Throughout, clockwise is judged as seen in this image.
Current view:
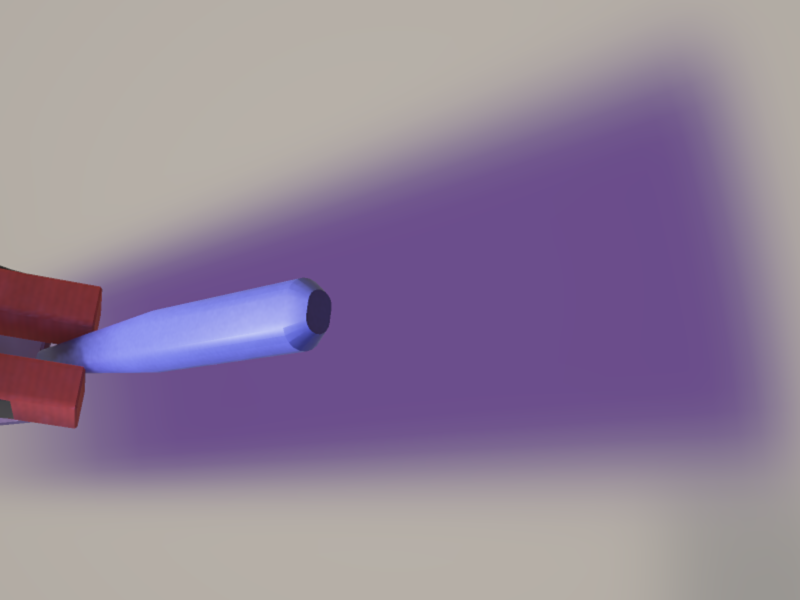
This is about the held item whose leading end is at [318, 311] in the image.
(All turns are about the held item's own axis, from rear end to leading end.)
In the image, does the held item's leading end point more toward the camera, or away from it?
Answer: Toward

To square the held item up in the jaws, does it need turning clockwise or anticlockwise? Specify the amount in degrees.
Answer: Clockwise, 4.2°
